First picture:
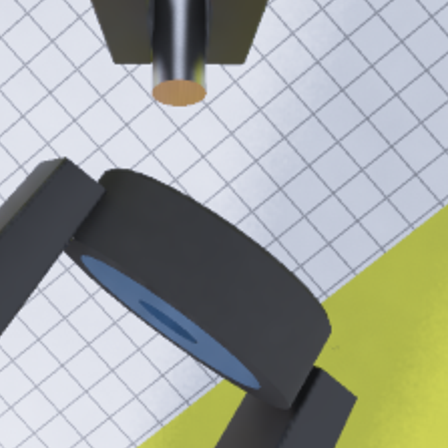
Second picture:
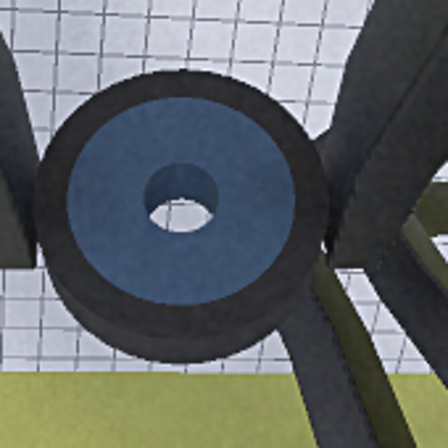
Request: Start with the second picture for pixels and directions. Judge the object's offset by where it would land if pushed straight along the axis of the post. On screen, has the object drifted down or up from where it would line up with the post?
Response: Down
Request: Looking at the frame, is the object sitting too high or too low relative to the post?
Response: Too low
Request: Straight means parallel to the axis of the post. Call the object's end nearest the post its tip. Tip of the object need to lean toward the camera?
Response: Yes
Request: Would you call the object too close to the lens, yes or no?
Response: No
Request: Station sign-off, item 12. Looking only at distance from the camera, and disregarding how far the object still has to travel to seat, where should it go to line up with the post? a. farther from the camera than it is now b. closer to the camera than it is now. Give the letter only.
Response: b
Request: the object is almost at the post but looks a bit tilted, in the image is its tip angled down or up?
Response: its tip is angled down.
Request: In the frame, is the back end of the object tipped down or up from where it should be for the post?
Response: up
